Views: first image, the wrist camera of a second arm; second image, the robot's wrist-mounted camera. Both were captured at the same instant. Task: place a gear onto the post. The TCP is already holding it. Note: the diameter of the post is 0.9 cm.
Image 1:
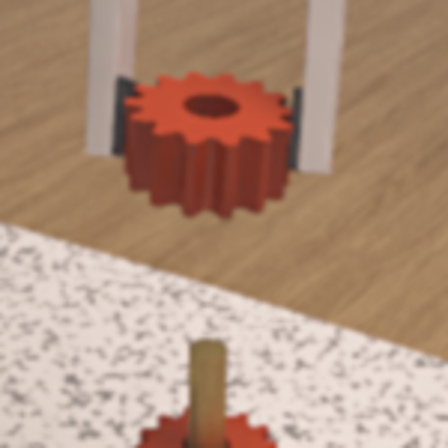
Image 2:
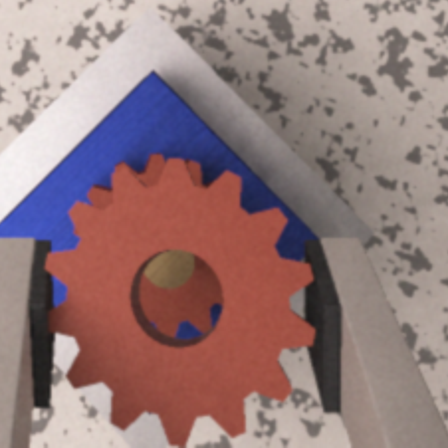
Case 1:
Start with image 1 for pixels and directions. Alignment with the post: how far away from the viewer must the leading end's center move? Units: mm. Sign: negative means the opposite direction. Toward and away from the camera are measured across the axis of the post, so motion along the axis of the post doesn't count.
-0.4
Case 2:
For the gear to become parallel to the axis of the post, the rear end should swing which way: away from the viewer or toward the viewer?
Away
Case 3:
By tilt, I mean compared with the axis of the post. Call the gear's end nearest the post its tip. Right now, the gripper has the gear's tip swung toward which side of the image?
Left
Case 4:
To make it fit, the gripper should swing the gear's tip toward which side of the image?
Right
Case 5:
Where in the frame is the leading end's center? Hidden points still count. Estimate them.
(206, 177)
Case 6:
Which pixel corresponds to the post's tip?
(207, 348)
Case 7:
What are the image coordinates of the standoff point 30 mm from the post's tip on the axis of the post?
(208, 225)
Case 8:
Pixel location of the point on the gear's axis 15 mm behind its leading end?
(211, 111)
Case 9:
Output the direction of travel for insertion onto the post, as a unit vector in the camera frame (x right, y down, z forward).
[0.10, 0.85, 0.52]
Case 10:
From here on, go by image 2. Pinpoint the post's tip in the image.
(167, 260)
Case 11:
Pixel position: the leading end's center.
(181, 293)
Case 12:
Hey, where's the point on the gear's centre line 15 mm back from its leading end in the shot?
(176, 297)
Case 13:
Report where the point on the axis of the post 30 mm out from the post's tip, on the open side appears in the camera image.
(175, 281)
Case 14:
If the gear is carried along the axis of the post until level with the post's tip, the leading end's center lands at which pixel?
(169, 262)
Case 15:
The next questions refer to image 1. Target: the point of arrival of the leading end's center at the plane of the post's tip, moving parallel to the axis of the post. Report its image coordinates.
(206, 347)
